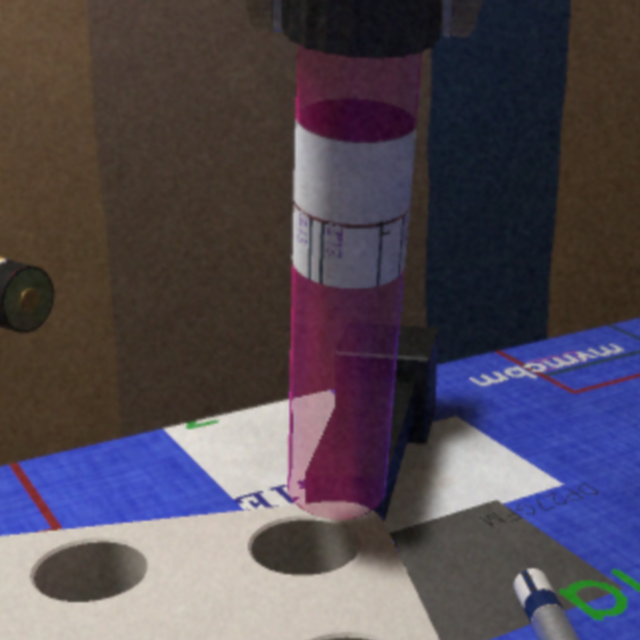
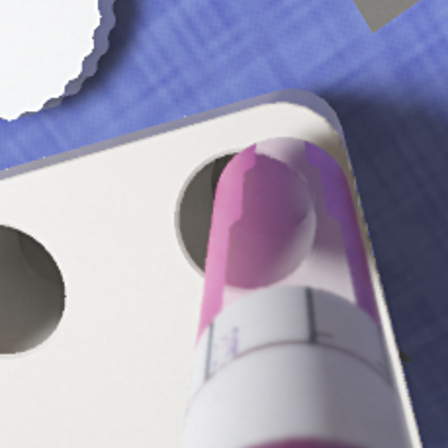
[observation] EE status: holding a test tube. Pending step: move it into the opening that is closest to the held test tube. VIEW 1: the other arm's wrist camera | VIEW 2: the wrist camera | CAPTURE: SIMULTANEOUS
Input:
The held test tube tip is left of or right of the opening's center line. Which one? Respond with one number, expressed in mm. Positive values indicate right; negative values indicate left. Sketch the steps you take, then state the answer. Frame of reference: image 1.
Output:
Tip at (336, 490), opening at (304, 544)
Gap along the axis ≈ 11.3 mm
Pushed straight in, it lands at (336, 533)
Its miss has a component of 32.1 px right
Scale that way ≈ 4.3 px/mm
Offset = 32.1 / 4.3 = 7.5 mm
So: +7.5

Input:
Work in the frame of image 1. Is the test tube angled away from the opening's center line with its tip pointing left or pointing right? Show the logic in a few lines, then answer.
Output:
Tip at (336, 490)
50 mm back along its center line: (346, 302)
If it were straight, that would be at (336, 284)
The difference has a component of 9.6 px right
At about 4.75 px/mm, that's 9.6 / 4.75 = 2.0 mm
Its tail end leans asin(2.0 / 50) = 2° that way, so its tip points left
So: left

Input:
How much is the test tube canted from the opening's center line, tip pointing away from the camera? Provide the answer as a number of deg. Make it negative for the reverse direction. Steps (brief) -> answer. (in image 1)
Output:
If it were straight, the test tube would be seen about 61° from end-on
It's seen about 51° from end-on
Its tail end leans 61 - 51 = 10° towards the camera, so its tip points away from the camera
So: +10

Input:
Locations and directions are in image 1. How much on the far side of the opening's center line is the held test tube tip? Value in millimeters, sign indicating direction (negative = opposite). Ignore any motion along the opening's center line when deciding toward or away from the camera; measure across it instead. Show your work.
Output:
Tip at (336, 490), opening at (304, 544)
Gap along the axis ≈ 11.3 mm
Pushed straight in, it lands at (336, 533)
Its miss has a component of 10.4 px away from the camera
Scale that way ≈ 2.25 px/mm
Offset = 10.4 / 2.25 = 4.6 mm
So: +4.6
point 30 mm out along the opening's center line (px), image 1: (302, 426)
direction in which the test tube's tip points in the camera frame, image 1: [-0.06, 0.84, 0.55]
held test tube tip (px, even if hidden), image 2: (283, 203)
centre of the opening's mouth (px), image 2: (246, 223)
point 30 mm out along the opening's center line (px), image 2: (231, 257)
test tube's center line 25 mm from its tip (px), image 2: (286, 261)
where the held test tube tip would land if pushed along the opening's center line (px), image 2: (286, 193)

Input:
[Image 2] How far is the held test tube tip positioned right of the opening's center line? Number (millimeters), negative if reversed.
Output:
+7.1
